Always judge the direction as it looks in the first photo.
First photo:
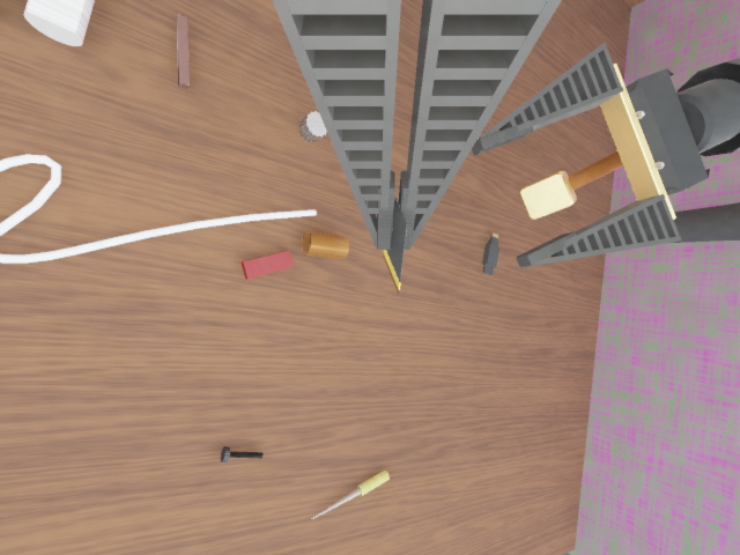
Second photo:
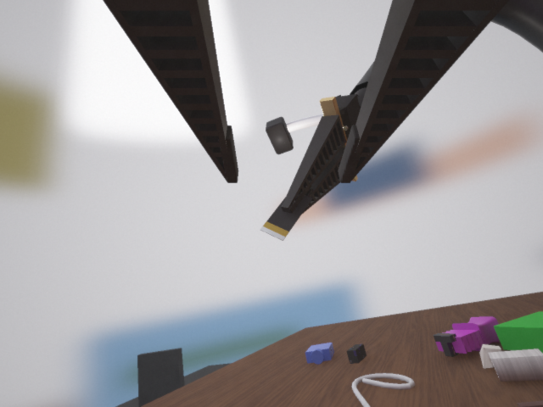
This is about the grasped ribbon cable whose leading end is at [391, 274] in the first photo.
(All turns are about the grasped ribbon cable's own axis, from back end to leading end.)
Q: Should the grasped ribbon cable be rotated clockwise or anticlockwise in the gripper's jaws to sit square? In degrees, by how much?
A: Clockwise, 17 degrees
